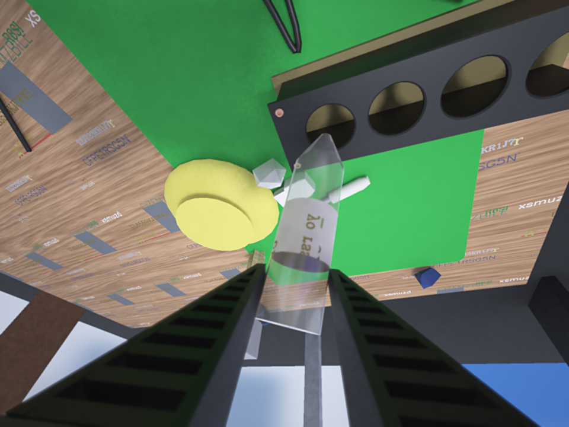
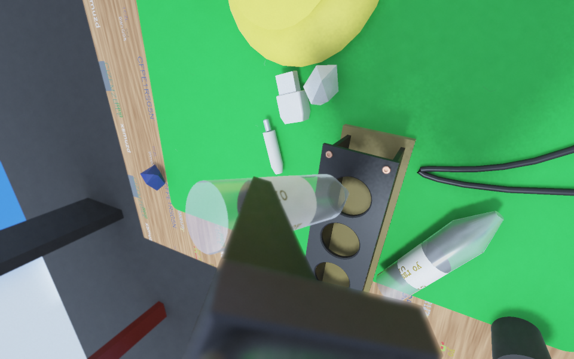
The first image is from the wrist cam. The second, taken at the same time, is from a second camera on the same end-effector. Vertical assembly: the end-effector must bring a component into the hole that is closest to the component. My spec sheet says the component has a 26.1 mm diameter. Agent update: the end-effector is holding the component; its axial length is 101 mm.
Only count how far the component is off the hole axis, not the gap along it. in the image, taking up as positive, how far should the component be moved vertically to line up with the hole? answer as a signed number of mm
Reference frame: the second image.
-3.5 mm
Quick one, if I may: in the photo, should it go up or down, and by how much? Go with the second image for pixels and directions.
Down, 3.5 mm
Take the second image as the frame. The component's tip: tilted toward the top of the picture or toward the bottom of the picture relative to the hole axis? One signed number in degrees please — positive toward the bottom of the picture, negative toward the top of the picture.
15
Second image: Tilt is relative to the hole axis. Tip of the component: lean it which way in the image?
Left
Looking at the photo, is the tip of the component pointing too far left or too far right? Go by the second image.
It's pointing too far right.
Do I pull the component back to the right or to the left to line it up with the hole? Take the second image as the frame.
right
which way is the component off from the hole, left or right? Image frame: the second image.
left
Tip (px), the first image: [325, 137]
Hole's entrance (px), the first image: [330, 129]
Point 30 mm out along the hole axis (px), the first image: [333, 156]
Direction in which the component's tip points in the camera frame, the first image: [0.23, -0.86, 0.45]
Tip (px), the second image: [344, 193]
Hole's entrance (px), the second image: [348, 197]
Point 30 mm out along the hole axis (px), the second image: [332, 218]
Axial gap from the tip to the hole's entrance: 2.9 mm
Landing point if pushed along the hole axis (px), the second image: [345, 191]
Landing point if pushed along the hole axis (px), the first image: [325, 135]
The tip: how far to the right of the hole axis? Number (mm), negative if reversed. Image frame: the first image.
-2.9
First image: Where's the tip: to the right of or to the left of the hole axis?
Left
